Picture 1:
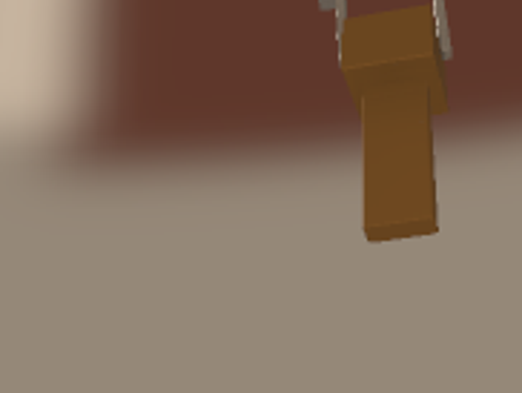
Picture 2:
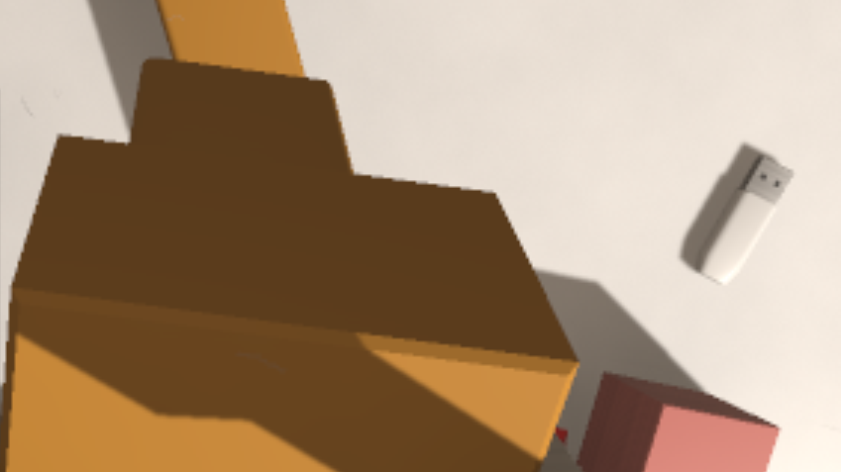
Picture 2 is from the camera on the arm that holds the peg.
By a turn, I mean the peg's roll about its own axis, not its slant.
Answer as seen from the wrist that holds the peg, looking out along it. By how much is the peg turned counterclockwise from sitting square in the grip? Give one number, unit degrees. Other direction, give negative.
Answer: -6.6
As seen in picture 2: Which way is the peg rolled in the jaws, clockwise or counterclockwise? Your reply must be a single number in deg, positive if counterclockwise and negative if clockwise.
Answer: -6.6
